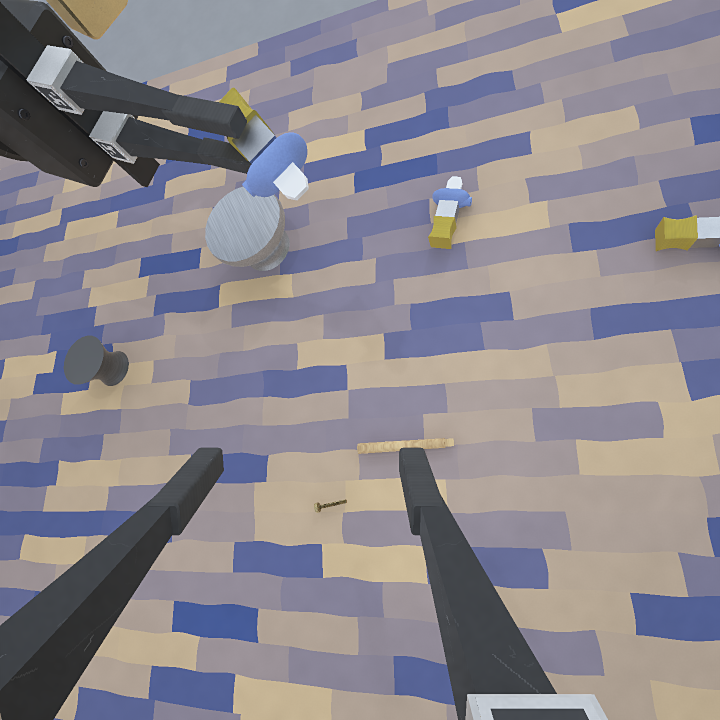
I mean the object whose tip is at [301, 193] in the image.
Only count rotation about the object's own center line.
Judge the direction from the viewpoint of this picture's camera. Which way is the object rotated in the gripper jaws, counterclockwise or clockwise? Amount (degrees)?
counterclockwise, 8.0 deg
